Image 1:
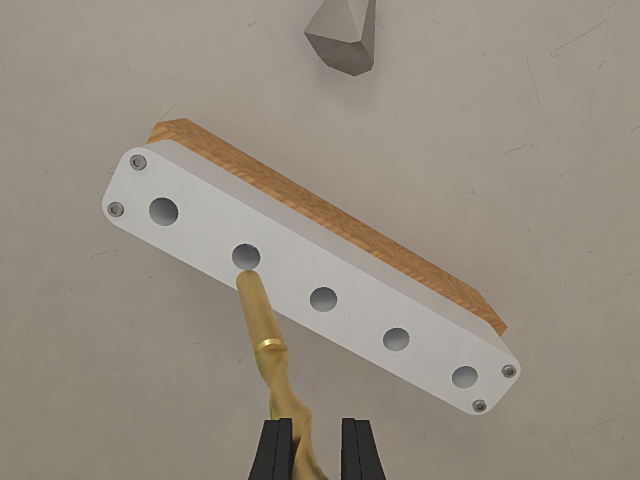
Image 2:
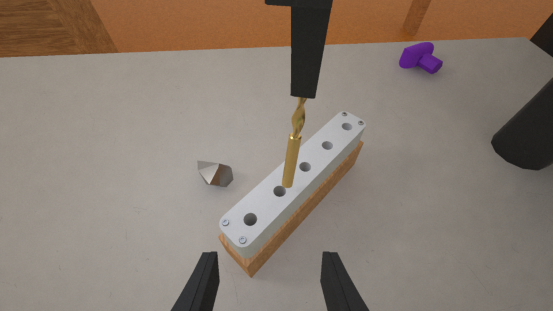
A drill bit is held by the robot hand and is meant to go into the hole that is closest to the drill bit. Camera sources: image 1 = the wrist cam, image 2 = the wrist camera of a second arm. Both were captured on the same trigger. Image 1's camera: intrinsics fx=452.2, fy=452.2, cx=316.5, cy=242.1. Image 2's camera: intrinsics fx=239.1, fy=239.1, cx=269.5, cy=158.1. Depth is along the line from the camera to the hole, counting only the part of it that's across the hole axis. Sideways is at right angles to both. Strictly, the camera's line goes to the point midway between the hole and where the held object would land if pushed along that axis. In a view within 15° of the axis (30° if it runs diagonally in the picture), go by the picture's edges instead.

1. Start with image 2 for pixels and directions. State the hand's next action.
Tilt the drill bit's back end 4.9 degrees left and 15.1 degrees towards the camera, pivoting on its leading end. Move the drill bit 5.4 mm left and 0.8 mm towards the camera. Then guide it straight in.
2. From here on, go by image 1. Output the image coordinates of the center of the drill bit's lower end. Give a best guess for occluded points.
[247, 280]
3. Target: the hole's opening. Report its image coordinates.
[246, 257]
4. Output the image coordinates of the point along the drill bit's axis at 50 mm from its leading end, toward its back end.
[275, 367]
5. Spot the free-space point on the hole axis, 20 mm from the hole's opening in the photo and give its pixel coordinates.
[236, 279]
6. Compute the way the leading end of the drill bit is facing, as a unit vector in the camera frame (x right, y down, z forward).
[-0.27, -0.34, 0.90]
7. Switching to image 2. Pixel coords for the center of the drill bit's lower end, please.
[286, 184]
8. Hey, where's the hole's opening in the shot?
[279, 191]
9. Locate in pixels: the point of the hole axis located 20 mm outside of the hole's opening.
[279, 177]
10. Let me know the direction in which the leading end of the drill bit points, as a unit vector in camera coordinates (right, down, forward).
[-0.08, 0.78, 0.62]
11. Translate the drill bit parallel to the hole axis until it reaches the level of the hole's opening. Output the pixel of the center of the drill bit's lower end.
[286, 190]
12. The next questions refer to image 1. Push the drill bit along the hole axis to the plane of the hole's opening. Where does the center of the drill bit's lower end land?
[251, 270]
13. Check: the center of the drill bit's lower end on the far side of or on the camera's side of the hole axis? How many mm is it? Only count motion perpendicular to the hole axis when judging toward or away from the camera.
far side, 4.1 mm
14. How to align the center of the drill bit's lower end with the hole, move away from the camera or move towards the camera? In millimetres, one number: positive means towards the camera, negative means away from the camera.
4.1
